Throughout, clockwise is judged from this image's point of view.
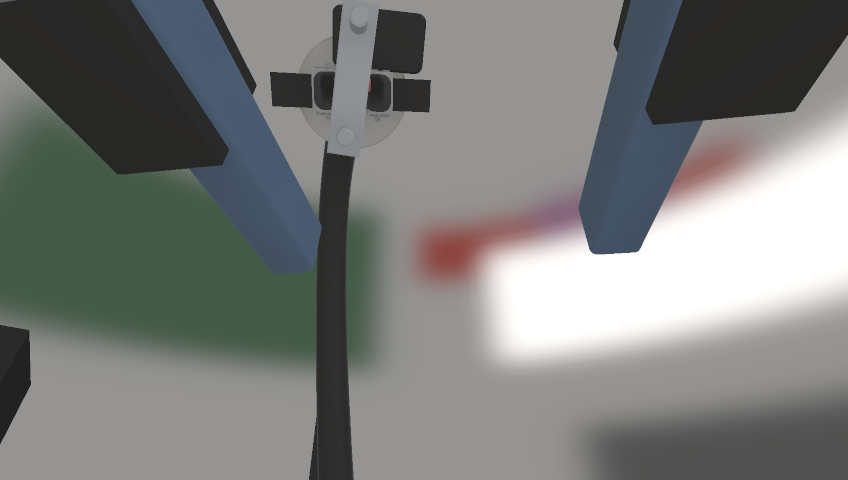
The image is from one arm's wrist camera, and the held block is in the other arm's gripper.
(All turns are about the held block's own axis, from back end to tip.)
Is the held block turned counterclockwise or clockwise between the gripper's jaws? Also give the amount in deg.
8° clockwise
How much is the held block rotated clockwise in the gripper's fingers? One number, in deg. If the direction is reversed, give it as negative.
8
